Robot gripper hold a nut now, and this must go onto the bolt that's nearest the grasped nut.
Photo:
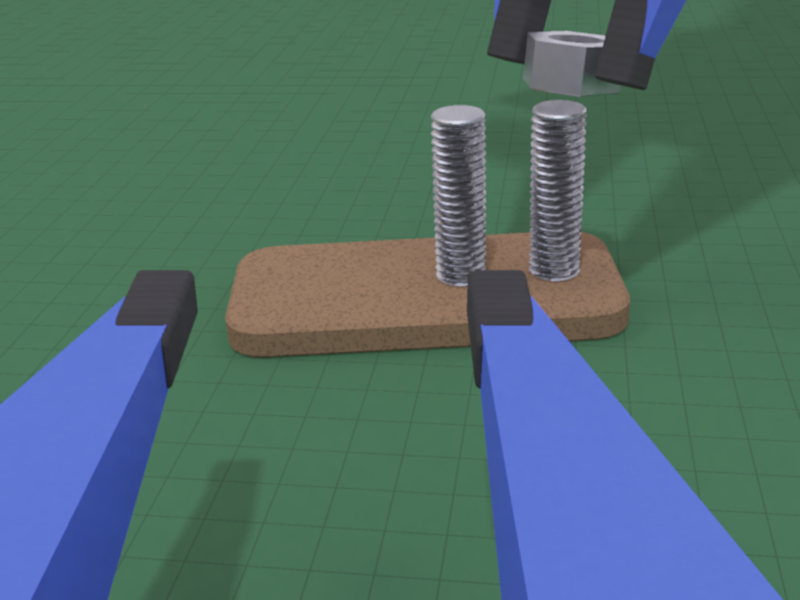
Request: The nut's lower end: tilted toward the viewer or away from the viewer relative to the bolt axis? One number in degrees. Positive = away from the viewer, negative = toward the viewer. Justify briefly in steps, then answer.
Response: Lower end at (570, 86)
10 mm back along its center line: (576, 39)
If it were straight, that would be at (572, 40)
The difference has a component of 1.4 px away from the viewer
At about 1.21 px/mm, that's 1.4 / 1.21 = 1.2 mm
Its top leans asin(1.2 / 10) = 7° that way, so its lower end points toward the viewer
Final answer: -7

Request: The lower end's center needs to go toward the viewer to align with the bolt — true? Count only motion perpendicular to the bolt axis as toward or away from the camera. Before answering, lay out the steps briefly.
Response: Lower end at (570, 86), bolt at (559, 107)
Gap along the axis ≈ 3.8 mm
Pushed straight on, it lands at (569, 103)
Its miss has a component of 4.2 px away from the viewer
Scale that way ≈ 1.44 px/mm
Offset = 4.2 / 1.44 = 2.9 mm
Final answer: Yes

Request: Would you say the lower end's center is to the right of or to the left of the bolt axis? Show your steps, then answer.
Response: Lower end at (570, 86), bolt at (559, 107)
Gap along the axis ≈ 3.8 mm
Pushed straight on, it lands at (569, 103)
Its miss has a component of 10.6 px to the right
Scale that way ≈ 4.65 px/mm
Offset = 10.6 / 4.65 = 2.3 mm
Final answer: Right

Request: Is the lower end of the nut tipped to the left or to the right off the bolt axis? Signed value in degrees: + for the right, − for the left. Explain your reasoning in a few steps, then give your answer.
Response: Lower end at (570, 86)
10 mm back along its center line: (576, 39)
If it were straight, that would be at (572, 40)
The difference has a component of 4.0 px to the right
At about 4.76 px/mm, that's 4.0 / 4.76 = 0.8 mm
Its top leans asin(0.8 / 10) = 5° that way, so its lower end points to the left
Final answer: -5
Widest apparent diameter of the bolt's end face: 54 px
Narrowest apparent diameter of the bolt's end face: 17 px
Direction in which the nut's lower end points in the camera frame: [-0.06, 0.92, 0.38]
